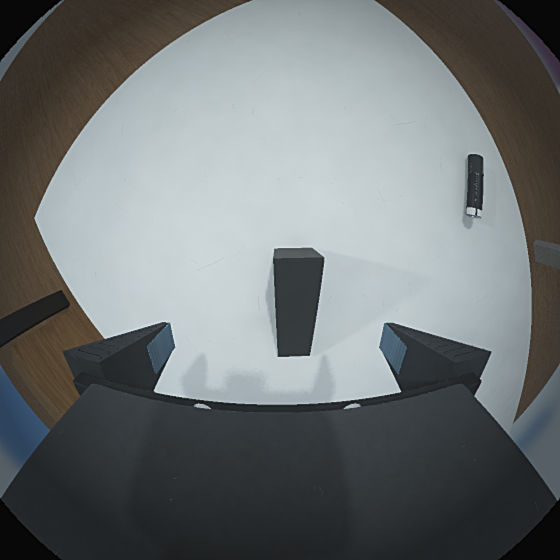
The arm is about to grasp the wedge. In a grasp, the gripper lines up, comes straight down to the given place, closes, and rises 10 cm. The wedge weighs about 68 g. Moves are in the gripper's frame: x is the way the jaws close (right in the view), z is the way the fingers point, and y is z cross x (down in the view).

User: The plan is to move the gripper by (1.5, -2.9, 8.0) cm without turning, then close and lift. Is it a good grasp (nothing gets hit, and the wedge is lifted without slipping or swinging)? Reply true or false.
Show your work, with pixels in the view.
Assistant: Open fingertips: (231, 251) and (360, 252)
Their height above the table: 0.6 cm
Way in: clear.
The fingers overlap it by 4.1 cm from their tips.
Width at the pads: 2.9 cm
Once gripped, the pads press on it head-on.
Weight: about 68 g
Center of mass: (295, 296), 3.3 cm horizontally from the middle of where it's gripped
The pads can hold that.
Answer: true

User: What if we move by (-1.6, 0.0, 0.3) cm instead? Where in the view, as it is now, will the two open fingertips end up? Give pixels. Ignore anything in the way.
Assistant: (149, 330) and (350, 334)

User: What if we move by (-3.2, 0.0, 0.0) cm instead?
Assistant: (123, 329) and (318, 339)

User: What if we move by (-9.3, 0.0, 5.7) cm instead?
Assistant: (110, 293) and (217, 296)

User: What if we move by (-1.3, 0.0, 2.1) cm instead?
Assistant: (167, 316) and (344, 319)
